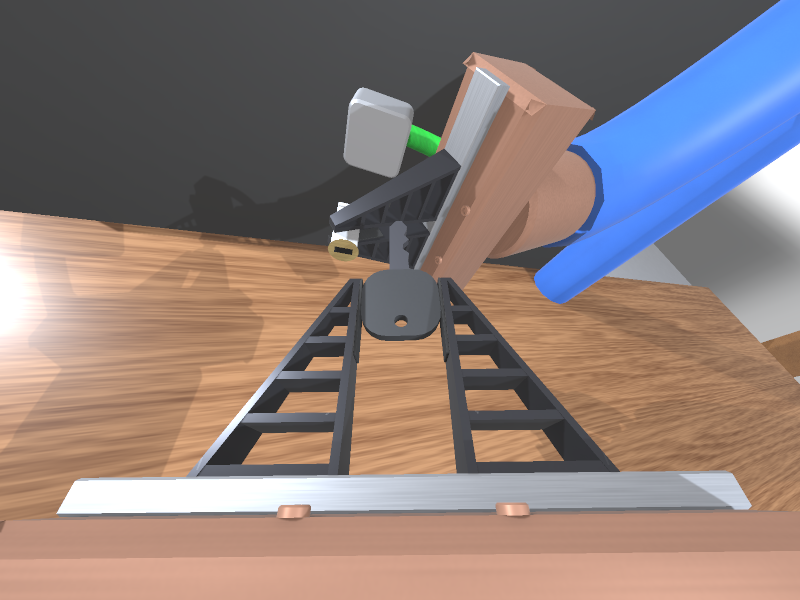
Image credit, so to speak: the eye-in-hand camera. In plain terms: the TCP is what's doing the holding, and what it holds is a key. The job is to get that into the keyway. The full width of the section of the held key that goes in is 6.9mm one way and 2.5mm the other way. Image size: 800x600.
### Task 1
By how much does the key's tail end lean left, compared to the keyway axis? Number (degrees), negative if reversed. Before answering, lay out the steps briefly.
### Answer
Tip at [398, 223]
30 mm back along its center line: [400, 289]
If it were straight, that would be at [399, 285]
The difference has a component of 1.8 px right
At about 3.13 px/mm, that's 1.8 / 3.13 = 0.6 mm
Its tail end leans asin(0.6 / 30) = 1° that way, so its tip points left
So: -1
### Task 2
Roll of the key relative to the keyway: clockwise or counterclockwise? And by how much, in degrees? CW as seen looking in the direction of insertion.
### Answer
counterclockwise, 16 degrees
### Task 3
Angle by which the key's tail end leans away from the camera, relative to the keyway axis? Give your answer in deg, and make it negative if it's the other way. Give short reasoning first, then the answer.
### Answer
If it were straight, the key would be seen about 39° from end-on
It's seen about 42° from end-on
Its tail end leans 42 - 39 = 3° away from the camera, so its tip points towards the camera
So: 3
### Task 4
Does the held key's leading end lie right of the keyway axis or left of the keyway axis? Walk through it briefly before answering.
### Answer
Tip at [398, 223], keyway at [343, 250]
Gap along the axis ≈ 1.6 mm
Pushed straight in, it lands at [398, 220]
Its miss has a component of 52.5 px right
Scale that way ≈ 2.5 px/mm
Offset = 52.5 / 2.5 = 21.0 mm
So: right
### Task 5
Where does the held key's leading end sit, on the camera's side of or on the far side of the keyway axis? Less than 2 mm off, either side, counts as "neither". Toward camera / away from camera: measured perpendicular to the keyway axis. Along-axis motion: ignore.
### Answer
camera's side
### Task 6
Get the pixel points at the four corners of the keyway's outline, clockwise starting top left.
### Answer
[334, 246], [352, 249], [351, 254], [334, 251]
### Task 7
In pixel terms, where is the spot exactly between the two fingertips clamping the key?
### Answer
[400, 284]
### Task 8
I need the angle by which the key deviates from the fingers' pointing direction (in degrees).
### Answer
4 degrees
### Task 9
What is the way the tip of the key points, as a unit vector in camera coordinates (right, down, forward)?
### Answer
[-0.02, -0.85, 0.53]
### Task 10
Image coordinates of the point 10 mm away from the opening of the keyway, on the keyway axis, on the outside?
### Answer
[340, 268]
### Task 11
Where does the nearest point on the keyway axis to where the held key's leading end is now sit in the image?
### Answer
[343, 253]
